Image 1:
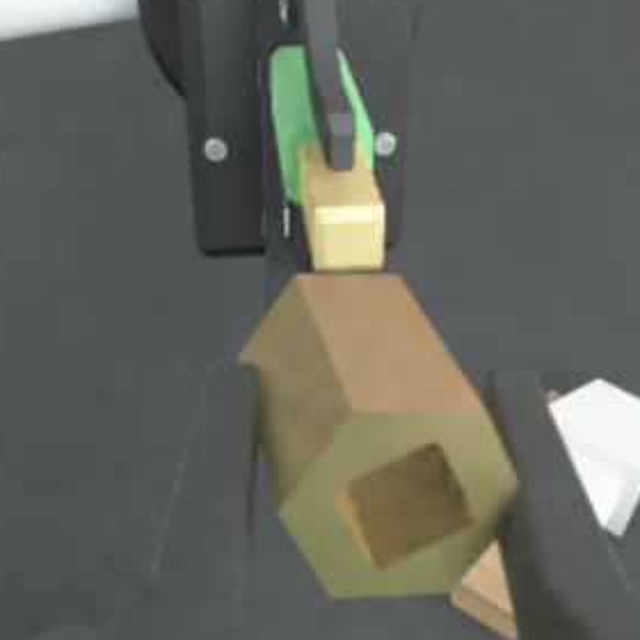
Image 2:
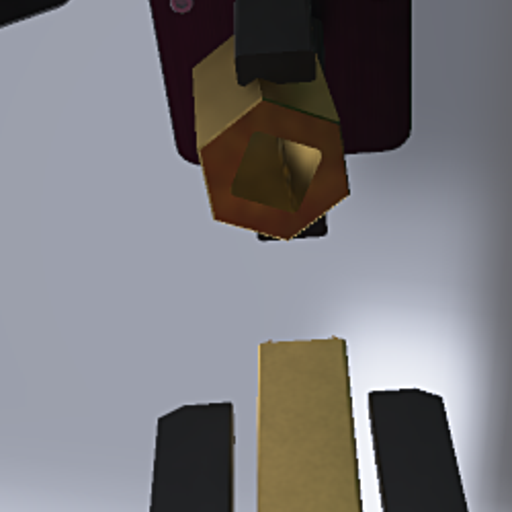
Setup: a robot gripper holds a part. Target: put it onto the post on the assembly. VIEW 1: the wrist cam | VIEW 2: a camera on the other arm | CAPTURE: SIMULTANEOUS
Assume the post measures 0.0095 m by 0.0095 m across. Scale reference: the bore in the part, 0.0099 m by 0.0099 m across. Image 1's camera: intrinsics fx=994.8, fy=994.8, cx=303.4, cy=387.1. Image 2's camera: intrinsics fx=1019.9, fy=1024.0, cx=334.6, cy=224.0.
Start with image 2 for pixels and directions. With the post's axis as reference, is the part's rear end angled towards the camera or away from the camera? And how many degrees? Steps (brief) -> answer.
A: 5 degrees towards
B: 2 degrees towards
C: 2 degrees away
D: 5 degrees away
Leading end at (275, 173)
20 mm back along its center line: (263, 112)
If it were straight, that would be at (274, 100)
The difference has a component of 10.9 px away from the camera
At about 5.95 px/mm, that's 10.9 / 5.95 = 1.8 mm
Its rear end leans asin(1.8 / 20) = 5° that way, so its leading end points towards the camera
Final answer: D

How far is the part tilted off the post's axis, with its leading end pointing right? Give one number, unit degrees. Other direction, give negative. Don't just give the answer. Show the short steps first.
Leading end at (275, 173)
20 mm back along its center line: (263, 112)
If it were straight, that would be at (274, 100)
The difference has a component of 11.2 px left
At about 6.72 px/mm, that's 11.2 / 6.72 = 1.7 mm
Its rear end leans asin(1.7 / 20) = 5° that way, so its leading end points right
Final answer: 5

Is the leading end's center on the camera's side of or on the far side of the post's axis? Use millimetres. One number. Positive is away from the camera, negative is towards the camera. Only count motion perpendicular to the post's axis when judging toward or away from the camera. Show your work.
Image 2: leading end at (275, 173), post at (303, 363)
Image 1: leading end at (338, 354), post at (350, 243)
Let g be the gap along the axis, d the offset away from image 2's camera, and s the offset to the right in image 2
s ≈ -2.5 mm
In image 2 it looks 25.1 mm out along the axis: 0.68 g - 0.73 d - 0.01 s = 25.1
In image 1 it looks -4.3 mm across the axis (right is positive): 0.97 d - 0.23 s = -4.3
Solving: g = 31.5 mm, d = -5.0 mm
Final answer: -5.0

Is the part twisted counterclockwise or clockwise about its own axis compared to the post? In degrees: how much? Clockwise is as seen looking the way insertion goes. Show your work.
Across its leading end, its midline runs from (202, 150) to (346, 194)
Matched to the post, that would run from (198, 180) to (352, 165)
So it's rolled about 25° counterclockwise
Final answer: 25 degrees counterclockwise

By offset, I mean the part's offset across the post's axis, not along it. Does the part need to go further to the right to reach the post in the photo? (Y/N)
Y

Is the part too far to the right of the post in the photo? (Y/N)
N
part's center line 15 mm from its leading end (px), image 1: (369, 425)
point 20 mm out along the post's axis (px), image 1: (369, 318)
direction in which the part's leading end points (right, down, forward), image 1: [-0.17, -0.48, 0.86]
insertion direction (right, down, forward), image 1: [-0.08, -0.56, 0.82]
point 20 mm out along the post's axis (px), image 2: (298, 254)
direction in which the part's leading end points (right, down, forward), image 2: [0.14, 0.50, -0.86]
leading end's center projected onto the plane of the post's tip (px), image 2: (278, 330)
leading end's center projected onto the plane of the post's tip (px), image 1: (313, 229)
